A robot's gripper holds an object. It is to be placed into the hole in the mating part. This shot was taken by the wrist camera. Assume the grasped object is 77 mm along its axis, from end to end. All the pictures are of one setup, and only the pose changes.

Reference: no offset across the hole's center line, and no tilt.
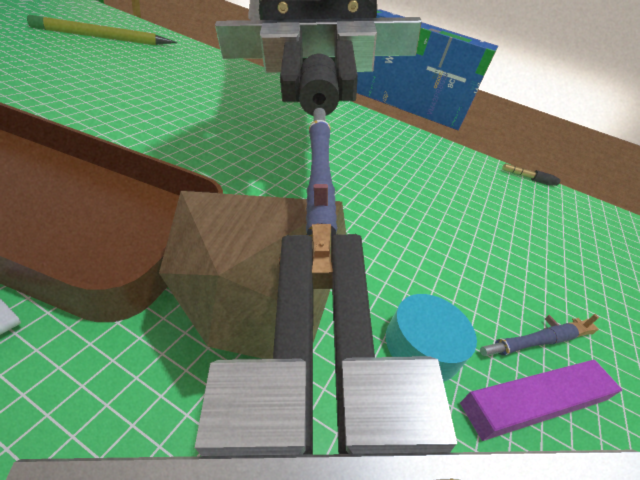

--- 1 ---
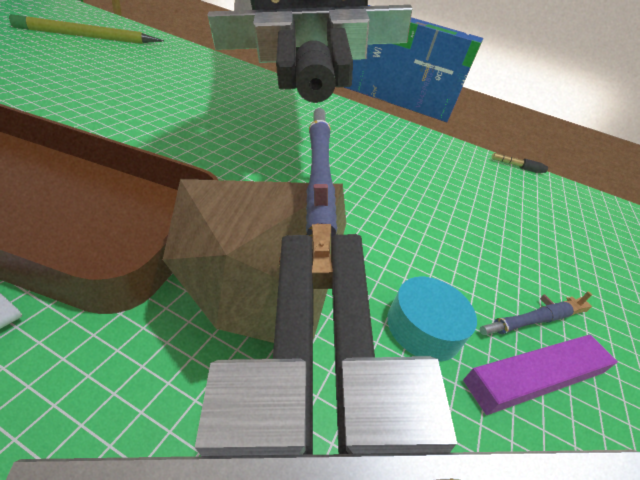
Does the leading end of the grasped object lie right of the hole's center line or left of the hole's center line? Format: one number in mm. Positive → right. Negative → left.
0.3

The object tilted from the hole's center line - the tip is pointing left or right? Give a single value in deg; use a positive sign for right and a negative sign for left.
2

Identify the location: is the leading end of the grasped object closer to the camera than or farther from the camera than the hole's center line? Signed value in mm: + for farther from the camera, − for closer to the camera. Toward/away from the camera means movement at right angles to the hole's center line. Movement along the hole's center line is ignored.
3.2

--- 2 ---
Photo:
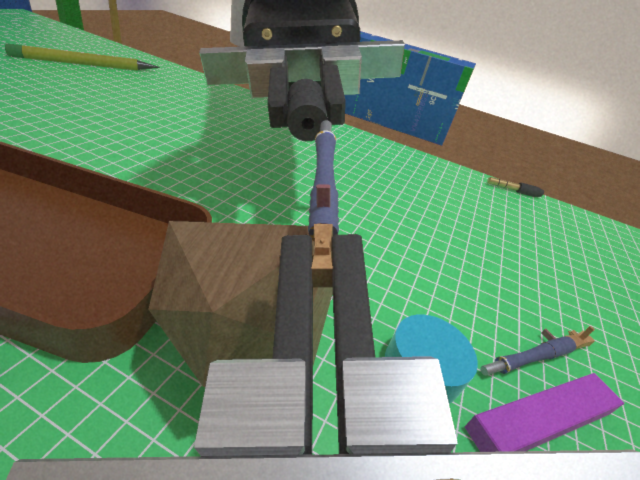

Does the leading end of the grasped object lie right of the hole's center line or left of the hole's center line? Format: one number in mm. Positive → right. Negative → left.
7.1

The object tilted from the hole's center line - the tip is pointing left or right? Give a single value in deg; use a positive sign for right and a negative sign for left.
5

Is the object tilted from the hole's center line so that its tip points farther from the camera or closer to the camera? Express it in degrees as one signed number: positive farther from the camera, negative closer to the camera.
3

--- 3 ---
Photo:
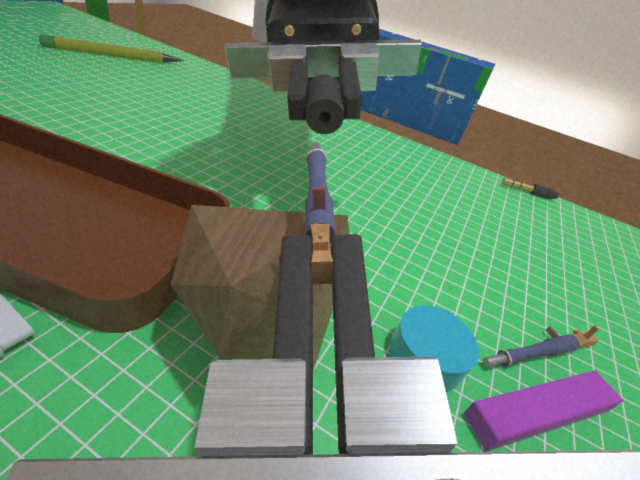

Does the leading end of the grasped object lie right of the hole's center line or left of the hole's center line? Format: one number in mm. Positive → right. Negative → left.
-4.0

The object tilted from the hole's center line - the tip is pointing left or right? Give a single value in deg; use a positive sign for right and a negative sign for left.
-1

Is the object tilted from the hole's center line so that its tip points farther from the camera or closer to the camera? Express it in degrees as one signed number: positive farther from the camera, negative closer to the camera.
11

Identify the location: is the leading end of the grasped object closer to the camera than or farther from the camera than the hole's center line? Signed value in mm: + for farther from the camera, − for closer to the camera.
6.4

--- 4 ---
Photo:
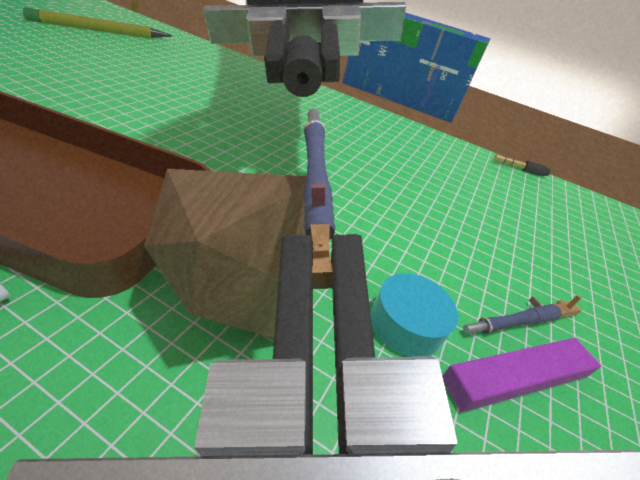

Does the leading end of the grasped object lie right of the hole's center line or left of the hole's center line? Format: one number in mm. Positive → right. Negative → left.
4.7

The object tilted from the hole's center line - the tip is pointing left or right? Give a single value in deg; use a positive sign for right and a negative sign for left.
-2

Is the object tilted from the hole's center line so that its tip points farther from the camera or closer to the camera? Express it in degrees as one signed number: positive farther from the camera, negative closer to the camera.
0

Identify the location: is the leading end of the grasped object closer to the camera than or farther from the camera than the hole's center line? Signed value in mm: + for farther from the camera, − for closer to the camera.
3.7

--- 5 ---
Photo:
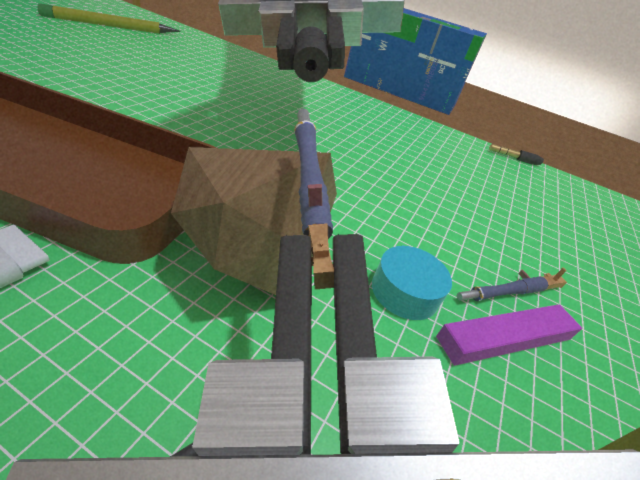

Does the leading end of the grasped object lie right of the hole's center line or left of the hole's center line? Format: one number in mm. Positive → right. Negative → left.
-2.8

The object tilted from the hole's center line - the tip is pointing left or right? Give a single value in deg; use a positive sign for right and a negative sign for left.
-5

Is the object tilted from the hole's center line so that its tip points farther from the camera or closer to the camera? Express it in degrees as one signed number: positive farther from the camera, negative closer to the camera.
1

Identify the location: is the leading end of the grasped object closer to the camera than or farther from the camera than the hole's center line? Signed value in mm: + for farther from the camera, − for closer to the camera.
0.3

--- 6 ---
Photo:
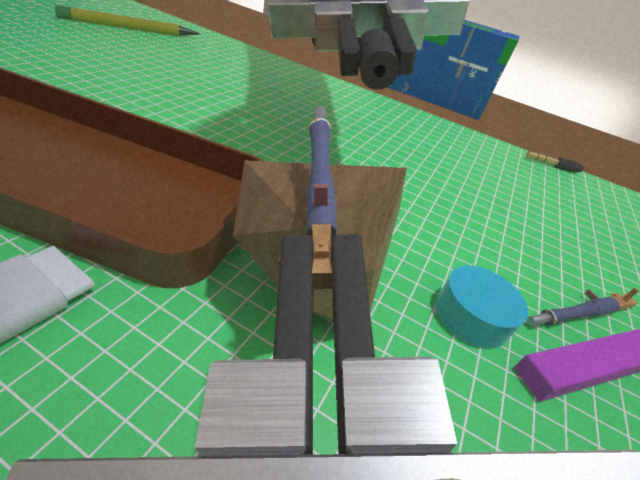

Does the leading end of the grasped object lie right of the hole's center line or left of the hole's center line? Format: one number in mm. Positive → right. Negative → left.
-25.7

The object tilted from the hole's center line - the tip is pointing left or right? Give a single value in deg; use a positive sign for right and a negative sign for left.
0

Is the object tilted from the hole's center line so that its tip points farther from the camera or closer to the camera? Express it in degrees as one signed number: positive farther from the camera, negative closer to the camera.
-1

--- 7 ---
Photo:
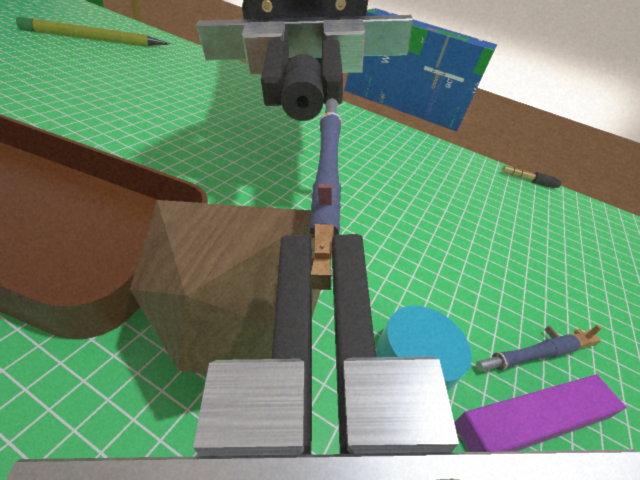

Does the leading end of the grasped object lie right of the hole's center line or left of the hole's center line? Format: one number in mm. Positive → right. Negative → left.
11.2

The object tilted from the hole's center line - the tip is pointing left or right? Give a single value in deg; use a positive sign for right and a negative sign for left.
4

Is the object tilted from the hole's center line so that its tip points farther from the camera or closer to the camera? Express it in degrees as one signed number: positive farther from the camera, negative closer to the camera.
-3

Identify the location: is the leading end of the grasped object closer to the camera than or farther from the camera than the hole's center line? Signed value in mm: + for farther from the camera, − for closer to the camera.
-0.4
